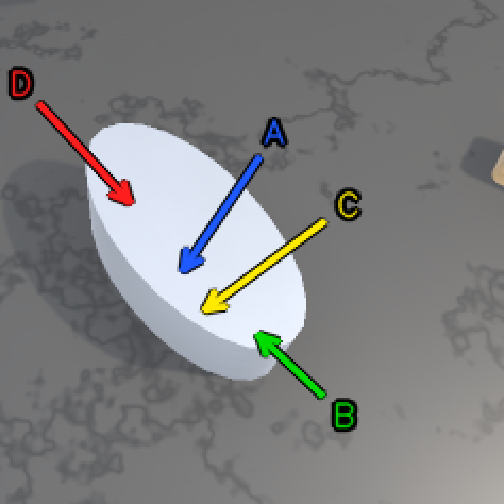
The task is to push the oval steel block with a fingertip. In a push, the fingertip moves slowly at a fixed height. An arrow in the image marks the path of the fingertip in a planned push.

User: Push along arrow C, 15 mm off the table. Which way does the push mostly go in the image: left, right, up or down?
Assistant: left

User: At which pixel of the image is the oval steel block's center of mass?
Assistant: (185, 251)

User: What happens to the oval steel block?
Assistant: It slides, and turns clockwise by about 35° (seen from above).
